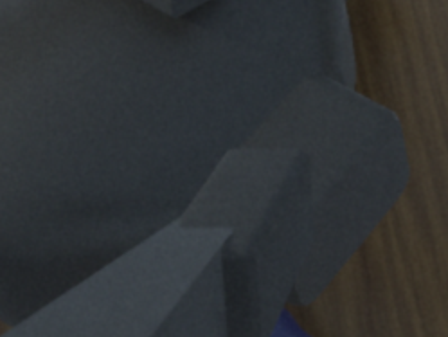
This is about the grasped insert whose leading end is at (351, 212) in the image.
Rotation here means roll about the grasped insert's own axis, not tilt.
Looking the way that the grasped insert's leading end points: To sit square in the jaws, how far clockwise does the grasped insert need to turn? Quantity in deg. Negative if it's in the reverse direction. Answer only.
-21.2
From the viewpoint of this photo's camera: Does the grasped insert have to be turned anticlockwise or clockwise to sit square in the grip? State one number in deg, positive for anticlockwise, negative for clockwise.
-21.2
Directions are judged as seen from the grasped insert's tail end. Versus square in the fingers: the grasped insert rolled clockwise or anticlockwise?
Clockwise
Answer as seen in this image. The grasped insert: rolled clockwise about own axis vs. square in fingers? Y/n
No
